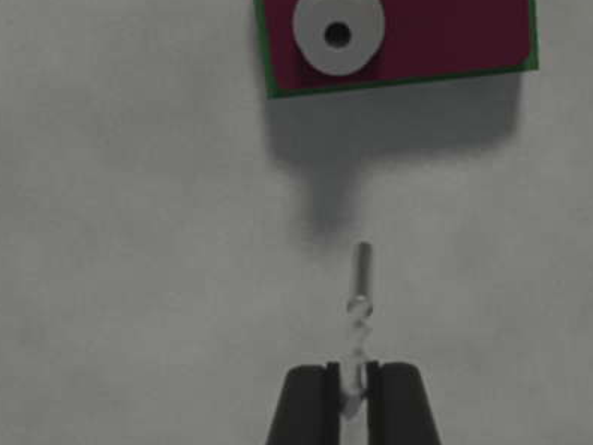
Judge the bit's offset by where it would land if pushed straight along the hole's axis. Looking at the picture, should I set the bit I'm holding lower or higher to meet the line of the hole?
higher

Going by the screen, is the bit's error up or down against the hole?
The error is down on the screen.

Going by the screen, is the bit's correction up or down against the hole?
The correction is up on the screen.

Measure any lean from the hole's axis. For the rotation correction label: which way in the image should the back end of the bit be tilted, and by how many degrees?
Right, 2.0°

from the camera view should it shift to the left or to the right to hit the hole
to the left
